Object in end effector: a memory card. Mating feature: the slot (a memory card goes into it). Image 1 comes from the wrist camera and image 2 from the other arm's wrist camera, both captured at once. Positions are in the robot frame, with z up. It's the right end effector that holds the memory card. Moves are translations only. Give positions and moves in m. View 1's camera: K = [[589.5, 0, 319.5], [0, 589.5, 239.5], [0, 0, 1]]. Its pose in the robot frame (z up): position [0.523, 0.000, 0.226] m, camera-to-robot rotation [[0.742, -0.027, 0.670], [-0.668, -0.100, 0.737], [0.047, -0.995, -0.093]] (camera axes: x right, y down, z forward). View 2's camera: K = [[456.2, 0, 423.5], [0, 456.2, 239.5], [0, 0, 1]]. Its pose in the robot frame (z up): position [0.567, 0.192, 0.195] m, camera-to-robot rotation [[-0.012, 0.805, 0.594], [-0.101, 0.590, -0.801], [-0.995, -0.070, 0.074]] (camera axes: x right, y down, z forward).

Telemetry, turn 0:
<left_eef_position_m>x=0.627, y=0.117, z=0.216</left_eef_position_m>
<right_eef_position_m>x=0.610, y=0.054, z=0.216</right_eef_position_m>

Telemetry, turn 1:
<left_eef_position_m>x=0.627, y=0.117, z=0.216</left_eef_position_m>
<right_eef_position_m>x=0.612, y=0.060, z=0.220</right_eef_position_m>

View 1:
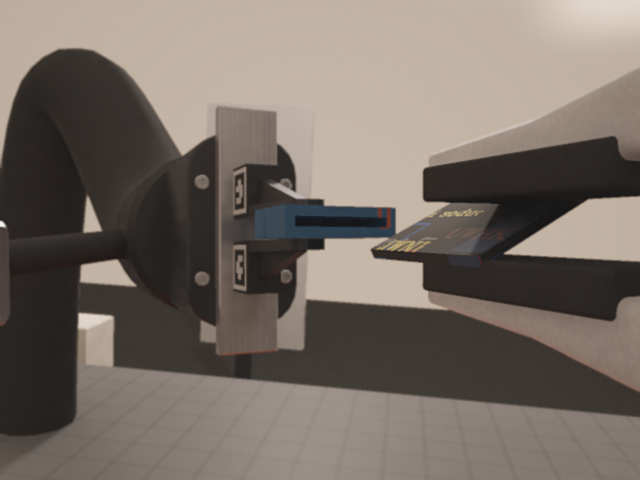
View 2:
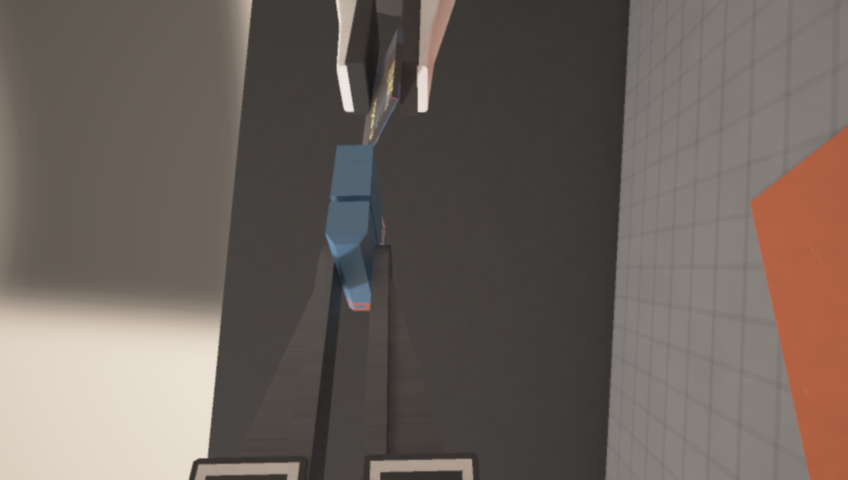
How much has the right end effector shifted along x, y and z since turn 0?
x=0.002, y=0.006, z=0.004
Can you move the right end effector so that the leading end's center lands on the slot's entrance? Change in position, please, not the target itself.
x=0.004, y=0.026, z=-0.001
